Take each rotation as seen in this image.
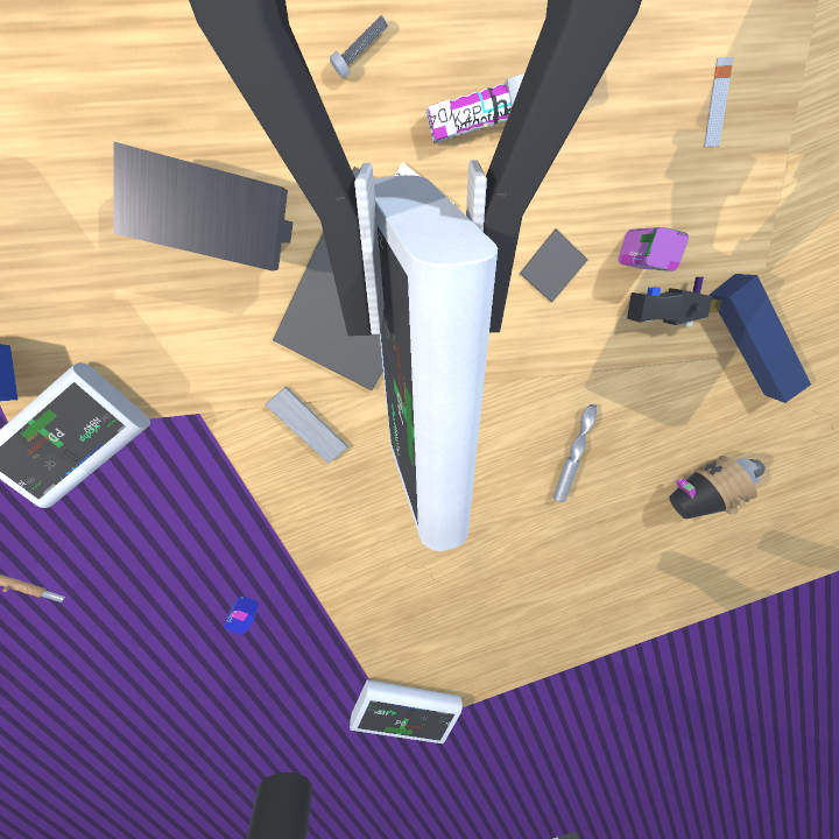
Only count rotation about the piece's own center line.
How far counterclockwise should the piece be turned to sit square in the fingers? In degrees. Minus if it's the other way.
-15.6
